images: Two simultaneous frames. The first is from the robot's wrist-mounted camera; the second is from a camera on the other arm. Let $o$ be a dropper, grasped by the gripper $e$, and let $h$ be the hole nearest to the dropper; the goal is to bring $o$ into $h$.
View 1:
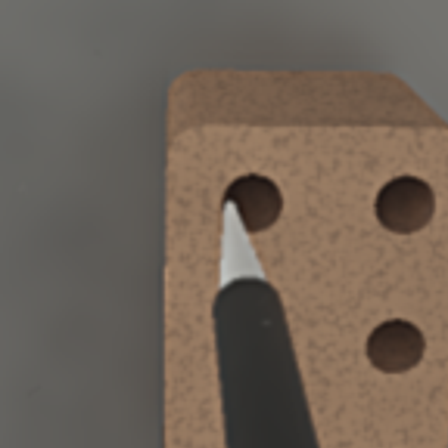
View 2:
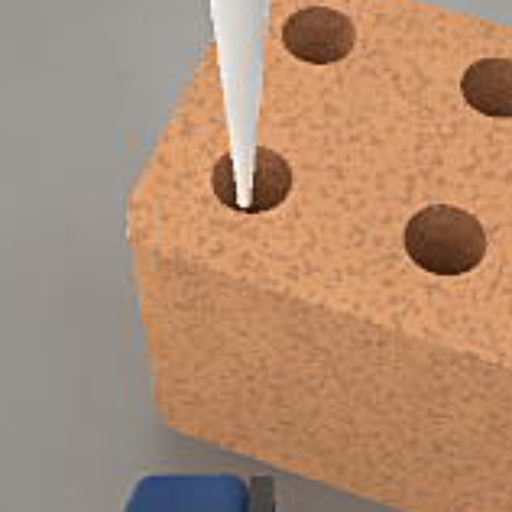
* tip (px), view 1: [229, 206]
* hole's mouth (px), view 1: [252, 203]
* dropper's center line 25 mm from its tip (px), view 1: [237, 253]
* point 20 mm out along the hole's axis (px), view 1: [260, 240]
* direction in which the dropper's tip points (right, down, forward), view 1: [-0.01, -0.30, 0.96]
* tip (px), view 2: [244, 202]
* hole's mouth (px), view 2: [251, 179]
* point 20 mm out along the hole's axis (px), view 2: [250, 74]
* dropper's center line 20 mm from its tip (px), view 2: [242, 99]
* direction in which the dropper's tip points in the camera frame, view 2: [-0.02, 0.53, 0.85]
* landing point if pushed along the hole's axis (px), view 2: [244, 203]
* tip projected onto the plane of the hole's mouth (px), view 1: [229, 206]
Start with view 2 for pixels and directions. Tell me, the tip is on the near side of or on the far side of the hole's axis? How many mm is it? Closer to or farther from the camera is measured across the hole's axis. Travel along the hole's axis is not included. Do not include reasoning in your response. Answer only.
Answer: 3.5 mm to the near side
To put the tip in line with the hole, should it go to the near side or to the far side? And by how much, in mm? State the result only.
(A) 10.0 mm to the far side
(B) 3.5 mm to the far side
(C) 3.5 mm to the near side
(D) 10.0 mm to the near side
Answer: B
